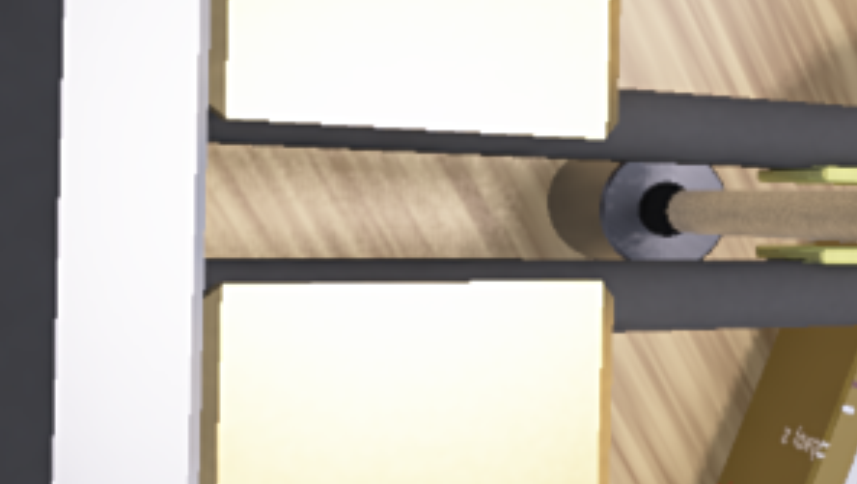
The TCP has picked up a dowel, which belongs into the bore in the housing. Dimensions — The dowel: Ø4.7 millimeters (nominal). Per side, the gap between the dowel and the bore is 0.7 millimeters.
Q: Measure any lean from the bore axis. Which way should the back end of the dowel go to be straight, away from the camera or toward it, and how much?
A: Toward the camera, 5 degrees.
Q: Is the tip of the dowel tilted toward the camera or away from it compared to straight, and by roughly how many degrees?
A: Toward the camera, 5°
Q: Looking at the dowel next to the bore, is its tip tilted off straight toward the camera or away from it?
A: Its tip is tilted off toward the camera.
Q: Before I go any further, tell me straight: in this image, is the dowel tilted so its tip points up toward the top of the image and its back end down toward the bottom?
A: No
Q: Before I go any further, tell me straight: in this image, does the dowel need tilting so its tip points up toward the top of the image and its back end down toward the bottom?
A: Yes
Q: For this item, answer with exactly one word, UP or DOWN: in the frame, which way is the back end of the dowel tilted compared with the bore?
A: UP
